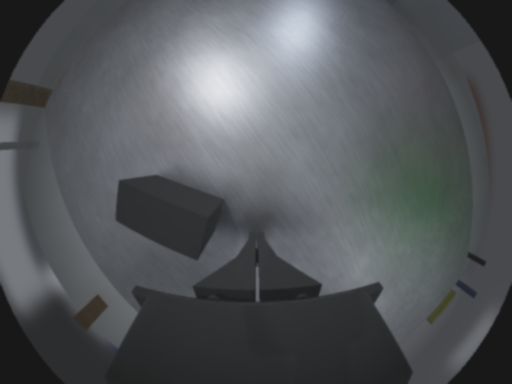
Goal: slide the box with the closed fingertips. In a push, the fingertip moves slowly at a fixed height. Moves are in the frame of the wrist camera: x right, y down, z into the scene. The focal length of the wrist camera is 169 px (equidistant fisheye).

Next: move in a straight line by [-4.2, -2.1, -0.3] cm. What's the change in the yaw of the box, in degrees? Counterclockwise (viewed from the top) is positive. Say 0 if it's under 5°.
0

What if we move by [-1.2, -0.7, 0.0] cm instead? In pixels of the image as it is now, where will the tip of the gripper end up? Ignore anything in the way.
[240, 232]

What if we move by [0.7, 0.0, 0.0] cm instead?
[266, 241]

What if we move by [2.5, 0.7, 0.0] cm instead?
[290, 249]
